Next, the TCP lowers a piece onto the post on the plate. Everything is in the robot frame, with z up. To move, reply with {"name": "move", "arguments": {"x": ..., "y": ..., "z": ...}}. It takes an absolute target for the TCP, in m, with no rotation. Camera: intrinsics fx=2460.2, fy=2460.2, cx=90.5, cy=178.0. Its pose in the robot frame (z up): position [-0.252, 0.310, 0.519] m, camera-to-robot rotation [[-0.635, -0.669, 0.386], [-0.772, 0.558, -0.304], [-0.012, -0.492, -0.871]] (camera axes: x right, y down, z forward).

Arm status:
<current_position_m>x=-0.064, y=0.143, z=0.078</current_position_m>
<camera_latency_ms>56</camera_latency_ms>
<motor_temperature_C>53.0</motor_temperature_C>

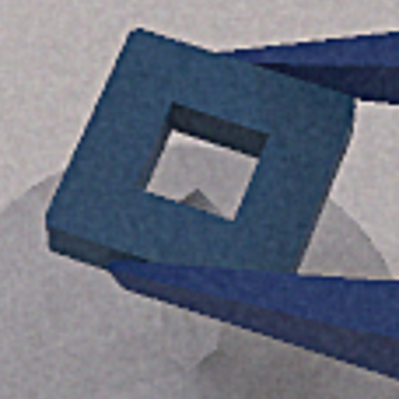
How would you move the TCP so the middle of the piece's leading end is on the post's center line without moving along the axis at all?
{"name": "move", "arguments": {"x": -0.065, "y": 0.145, "z": 0.078}}
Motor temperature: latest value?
53.0 C
